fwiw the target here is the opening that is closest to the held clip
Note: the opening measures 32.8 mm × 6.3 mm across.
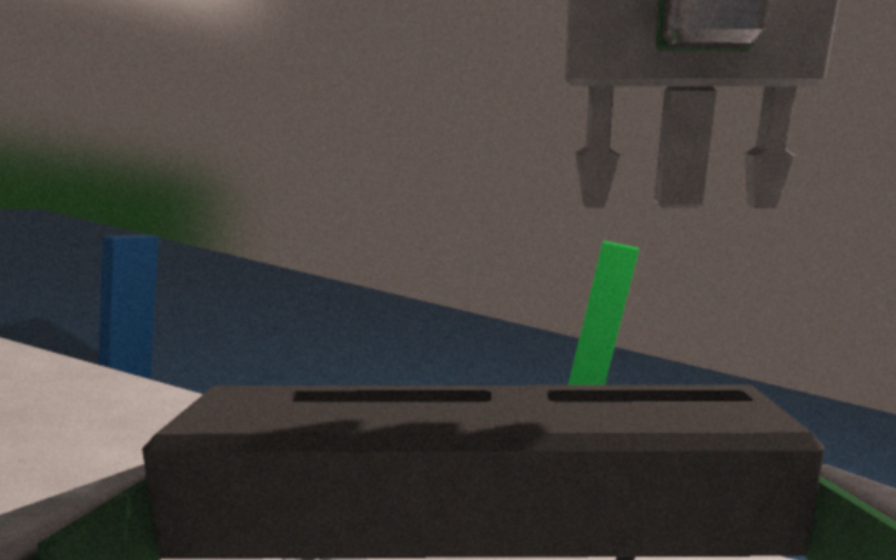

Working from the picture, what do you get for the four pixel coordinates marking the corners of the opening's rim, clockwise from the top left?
(545, 390), (742, 389), (756, 401), (548, 401)
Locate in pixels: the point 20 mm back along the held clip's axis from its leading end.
(693, 59)
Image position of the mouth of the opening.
(648, 395)
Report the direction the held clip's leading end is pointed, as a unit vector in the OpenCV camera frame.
[0.00, 0.91, 0.41]
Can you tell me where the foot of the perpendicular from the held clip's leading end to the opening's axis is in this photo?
(662, 206)
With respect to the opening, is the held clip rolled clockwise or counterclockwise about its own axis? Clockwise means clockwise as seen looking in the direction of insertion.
clockwise
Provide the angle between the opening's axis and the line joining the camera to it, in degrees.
72.8°
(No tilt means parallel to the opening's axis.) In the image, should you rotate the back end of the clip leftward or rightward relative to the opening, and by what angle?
Leftward, 1.5°
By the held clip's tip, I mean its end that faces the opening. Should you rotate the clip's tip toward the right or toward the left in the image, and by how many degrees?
Toward the right, 1.5°
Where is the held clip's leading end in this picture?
(677, 205)
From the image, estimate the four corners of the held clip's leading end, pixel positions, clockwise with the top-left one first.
(582, 202), (766, 203), (777, 208), (585, 207)
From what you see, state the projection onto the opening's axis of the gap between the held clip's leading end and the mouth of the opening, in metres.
0.0297 m
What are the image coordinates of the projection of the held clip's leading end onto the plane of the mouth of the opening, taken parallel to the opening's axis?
(662, 391)
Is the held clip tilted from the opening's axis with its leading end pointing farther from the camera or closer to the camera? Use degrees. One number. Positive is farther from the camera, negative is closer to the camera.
6.2
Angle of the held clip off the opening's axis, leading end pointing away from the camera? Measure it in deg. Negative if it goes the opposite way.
6.2
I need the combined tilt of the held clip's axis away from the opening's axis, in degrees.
6.4°
